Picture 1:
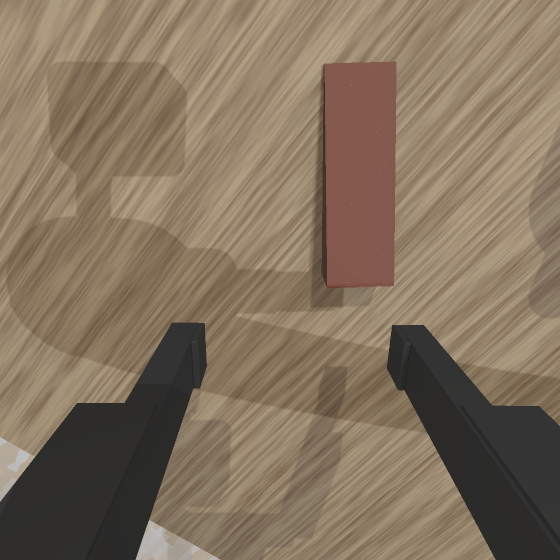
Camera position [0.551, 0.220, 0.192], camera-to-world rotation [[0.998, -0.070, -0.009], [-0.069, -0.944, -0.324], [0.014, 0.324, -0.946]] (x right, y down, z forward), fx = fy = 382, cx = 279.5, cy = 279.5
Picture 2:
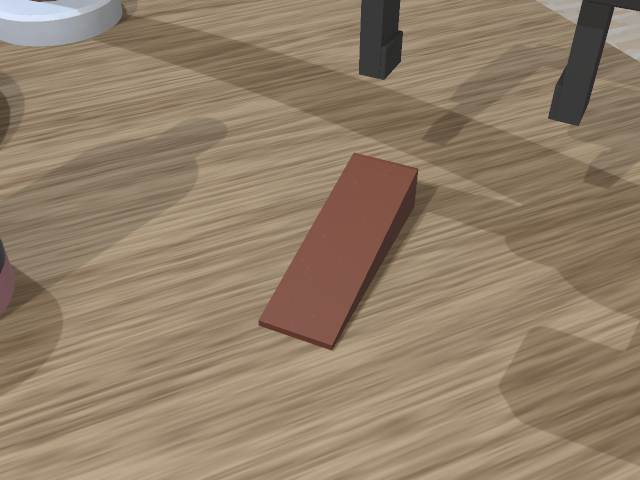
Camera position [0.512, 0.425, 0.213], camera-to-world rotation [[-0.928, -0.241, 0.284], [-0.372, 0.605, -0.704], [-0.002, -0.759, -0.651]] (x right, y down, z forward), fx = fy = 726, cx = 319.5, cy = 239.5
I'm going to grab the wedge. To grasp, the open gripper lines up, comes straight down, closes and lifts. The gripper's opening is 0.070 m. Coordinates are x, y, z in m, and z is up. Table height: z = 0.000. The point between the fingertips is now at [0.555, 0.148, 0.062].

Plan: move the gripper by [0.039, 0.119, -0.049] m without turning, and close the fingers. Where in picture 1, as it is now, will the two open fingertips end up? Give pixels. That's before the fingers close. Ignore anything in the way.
[284, 15] and [457, 19]

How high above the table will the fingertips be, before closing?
0.013 m

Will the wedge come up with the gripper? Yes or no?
No

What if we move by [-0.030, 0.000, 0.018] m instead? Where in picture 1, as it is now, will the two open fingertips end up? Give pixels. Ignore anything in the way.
[107, 376] and [314, 378]

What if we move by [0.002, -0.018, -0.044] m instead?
[230, 334] and [367, 335]
